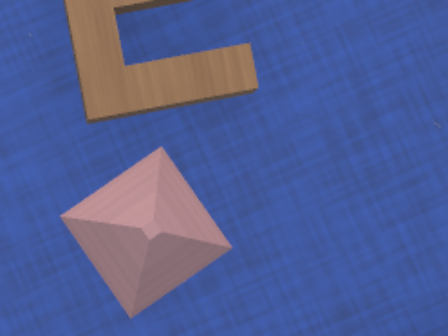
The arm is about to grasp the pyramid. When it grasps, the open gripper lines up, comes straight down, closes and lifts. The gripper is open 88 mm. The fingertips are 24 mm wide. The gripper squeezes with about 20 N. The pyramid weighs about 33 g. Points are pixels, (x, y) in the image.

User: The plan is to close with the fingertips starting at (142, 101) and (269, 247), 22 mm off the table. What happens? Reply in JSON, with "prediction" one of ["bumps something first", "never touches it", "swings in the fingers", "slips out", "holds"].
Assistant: {"prediction": "never touches it"}
